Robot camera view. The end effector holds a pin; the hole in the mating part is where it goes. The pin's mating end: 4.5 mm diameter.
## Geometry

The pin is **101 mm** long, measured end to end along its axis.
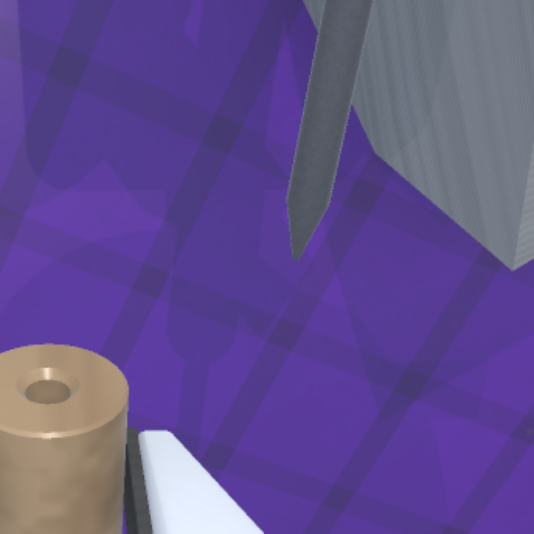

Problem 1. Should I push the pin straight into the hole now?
Not yet. Swing the pin's tail end 3° left, pivoting on its tip. Shift the pin 26.3 mm left and 11.4 mm toward the camera. Then guide it straight in.
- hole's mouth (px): [47, 385]
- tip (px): [295, 258]
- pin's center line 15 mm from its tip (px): [323, 125]
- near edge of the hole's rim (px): [44, 398]
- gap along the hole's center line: 11.8 mm
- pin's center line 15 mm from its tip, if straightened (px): [316, 126]
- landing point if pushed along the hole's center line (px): [281, 348]
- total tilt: 3°
